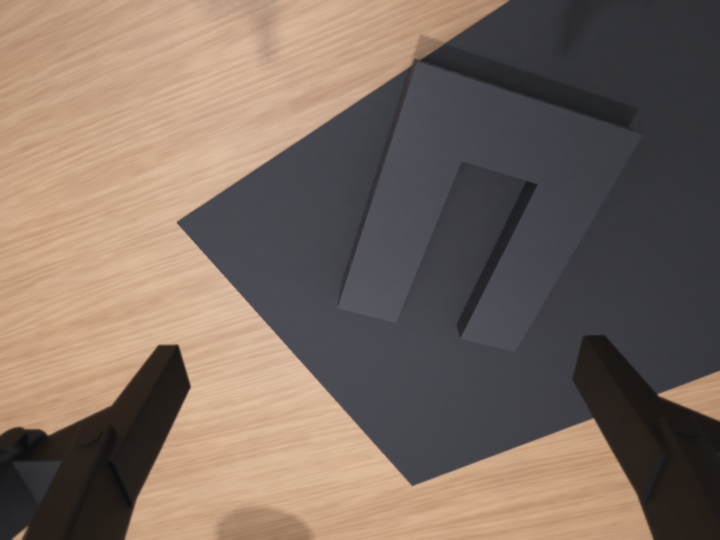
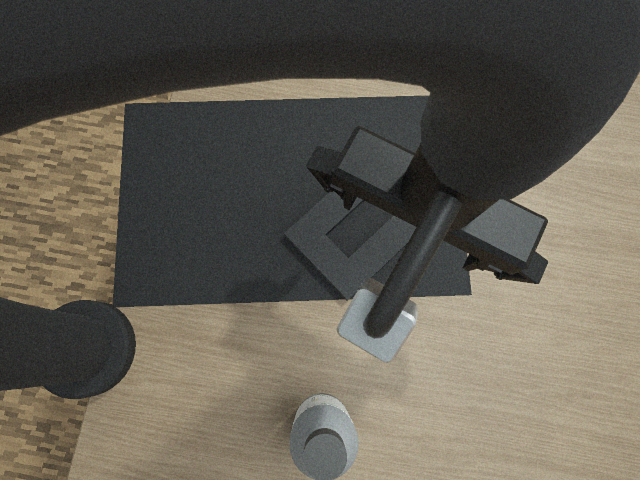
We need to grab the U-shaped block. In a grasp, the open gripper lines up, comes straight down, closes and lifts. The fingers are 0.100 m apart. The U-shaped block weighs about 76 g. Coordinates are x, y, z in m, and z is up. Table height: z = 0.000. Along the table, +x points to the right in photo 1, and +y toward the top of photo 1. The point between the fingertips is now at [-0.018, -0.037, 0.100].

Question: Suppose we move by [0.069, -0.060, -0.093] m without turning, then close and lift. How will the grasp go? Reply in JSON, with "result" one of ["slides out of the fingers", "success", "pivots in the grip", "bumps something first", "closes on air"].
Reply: {"result": "success"}
